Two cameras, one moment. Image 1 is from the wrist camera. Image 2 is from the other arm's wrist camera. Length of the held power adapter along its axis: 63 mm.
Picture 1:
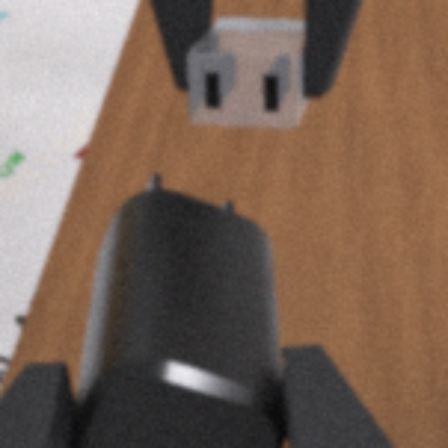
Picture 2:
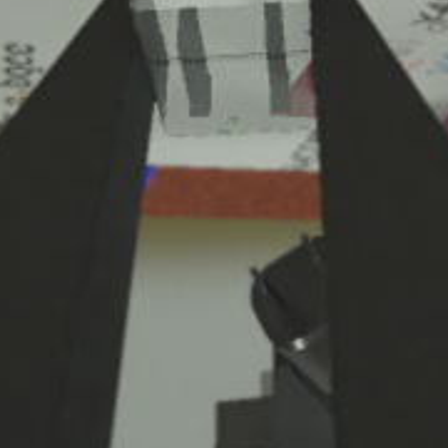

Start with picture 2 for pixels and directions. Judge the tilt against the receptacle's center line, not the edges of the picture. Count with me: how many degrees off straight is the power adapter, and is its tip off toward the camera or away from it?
4 degrees, toward the camera.

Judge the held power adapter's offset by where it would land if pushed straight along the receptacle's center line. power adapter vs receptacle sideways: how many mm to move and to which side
3.6 mm, left

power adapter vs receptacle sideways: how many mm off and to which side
3.6 mm, right

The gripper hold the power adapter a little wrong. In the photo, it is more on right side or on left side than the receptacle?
Right side

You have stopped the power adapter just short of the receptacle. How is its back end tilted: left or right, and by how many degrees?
Right, 13°
